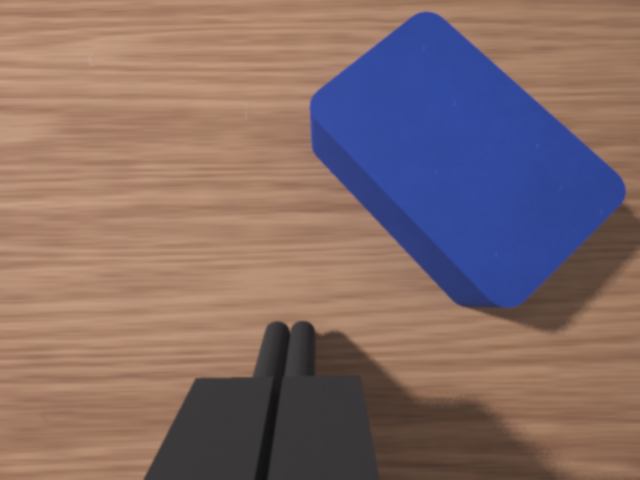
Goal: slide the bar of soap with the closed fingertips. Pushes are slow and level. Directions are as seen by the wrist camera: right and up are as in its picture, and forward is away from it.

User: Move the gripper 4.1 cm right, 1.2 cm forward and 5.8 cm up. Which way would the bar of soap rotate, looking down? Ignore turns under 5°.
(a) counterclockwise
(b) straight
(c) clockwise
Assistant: c
